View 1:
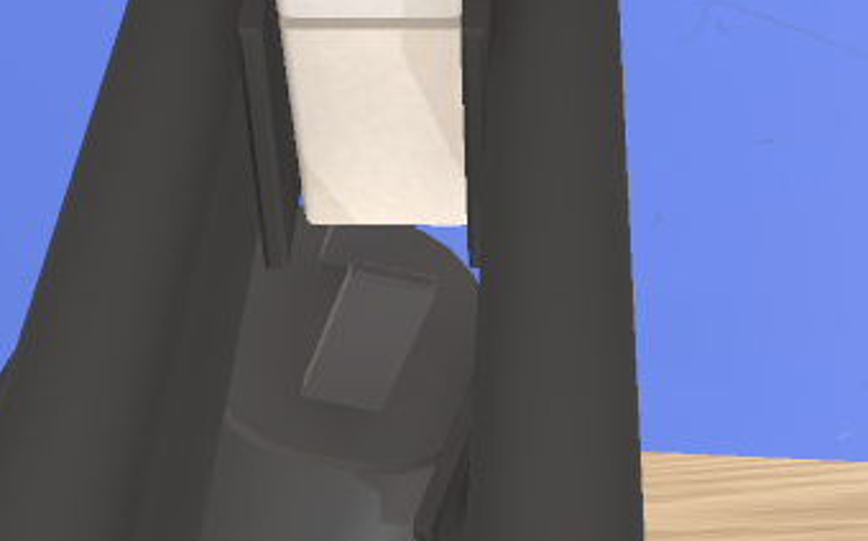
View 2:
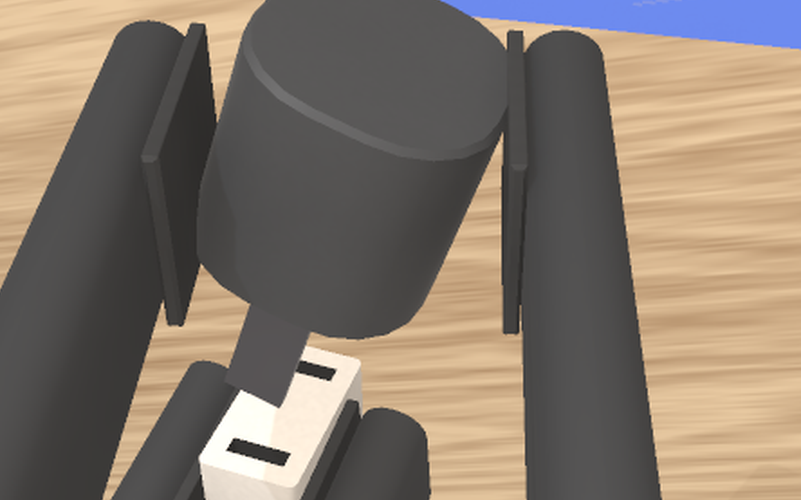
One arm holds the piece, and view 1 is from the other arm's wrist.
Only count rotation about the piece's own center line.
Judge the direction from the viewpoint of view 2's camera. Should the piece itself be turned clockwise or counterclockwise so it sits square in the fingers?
counterclockwise
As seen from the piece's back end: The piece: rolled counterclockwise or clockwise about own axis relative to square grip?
clockwise
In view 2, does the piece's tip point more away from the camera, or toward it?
away
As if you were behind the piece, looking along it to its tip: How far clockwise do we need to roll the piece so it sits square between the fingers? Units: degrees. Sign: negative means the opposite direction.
-17
